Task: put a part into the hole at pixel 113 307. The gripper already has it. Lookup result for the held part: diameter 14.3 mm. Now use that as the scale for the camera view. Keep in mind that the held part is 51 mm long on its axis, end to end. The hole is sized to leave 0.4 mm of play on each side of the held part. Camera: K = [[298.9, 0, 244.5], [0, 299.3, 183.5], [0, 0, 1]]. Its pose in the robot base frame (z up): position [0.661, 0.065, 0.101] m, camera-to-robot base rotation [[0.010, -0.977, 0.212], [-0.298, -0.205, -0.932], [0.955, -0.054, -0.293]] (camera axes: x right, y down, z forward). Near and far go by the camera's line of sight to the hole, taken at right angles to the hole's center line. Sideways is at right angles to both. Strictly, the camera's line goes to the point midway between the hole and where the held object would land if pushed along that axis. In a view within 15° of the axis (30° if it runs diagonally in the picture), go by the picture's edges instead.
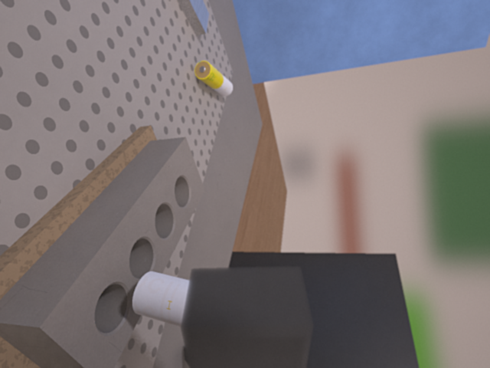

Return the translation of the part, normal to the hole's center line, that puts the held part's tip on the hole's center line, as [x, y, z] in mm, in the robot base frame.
[-4.5, 6.3, 0.0]
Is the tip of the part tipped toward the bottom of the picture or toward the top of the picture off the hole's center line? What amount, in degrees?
Up, 9°
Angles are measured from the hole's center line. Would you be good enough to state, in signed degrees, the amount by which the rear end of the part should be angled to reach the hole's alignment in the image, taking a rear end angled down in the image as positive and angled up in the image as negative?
-9°
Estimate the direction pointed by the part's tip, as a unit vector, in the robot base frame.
[0.17, 0.03, -0.98]
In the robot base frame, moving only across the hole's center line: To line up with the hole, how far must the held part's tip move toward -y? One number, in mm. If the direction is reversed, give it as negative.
-6.3
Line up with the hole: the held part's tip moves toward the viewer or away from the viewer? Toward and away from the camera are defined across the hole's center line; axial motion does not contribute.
Toward
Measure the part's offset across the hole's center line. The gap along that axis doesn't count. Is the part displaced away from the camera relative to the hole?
Yes
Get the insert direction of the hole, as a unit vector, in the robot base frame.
[0.00, 0.00, -1.00]
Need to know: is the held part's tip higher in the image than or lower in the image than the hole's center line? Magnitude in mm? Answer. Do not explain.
Higher, 5.6 mm
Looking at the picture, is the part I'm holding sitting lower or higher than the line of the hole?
higher
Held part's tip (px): (145, 292)
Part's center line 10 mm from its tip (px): (170, 298)
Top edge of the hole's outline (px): (119, 284)
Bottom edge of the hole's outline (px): (108, 333)
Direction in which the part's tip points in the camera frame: [-0.95, -0.12, 0.29]
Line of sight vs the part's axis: 59°
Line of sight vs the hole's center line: 51°
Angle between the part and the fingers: 71°
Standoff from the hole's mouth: 7.2 mm
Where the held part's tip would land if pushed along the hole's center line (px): (127, 291)
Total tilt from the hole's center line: 10°
